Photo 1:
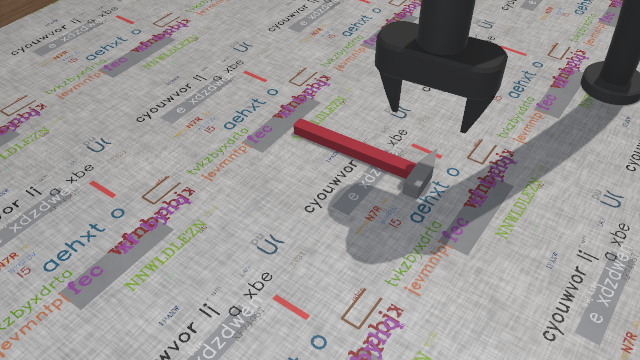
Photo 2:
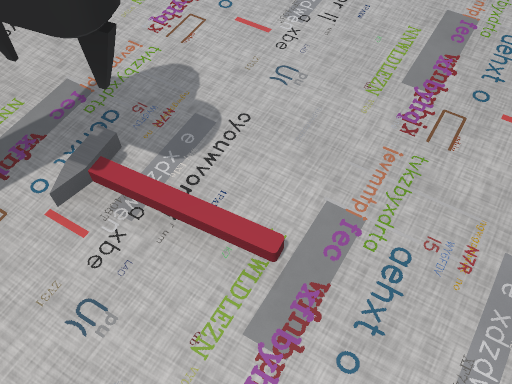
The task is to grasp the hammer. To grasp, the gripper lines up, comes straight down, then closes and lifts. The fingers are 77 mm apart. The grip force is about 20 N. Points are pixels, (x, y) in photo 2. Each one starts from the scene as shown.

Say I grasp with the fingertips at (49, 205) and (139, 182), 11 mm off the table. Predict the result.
A finger hits the hammer on the way in.

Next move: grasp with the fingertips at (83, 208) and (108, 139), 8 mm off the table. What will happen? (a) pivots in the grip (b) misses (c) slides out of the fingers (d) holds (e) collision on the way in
e

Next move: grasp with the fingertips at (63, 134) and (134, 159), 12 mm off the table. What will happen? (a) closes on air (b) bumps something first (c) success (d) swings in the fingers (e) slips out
c

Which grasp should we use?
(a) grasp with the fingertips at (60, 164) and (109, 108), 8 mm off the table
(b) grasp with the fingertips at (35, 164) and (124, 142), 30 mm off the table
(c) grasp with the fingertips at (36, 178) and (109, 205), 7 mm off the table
(c)

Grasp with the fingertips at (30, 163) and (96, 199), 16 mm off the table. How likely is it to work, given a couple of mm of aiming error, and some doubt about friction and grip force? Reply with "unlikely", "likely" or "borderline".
likely
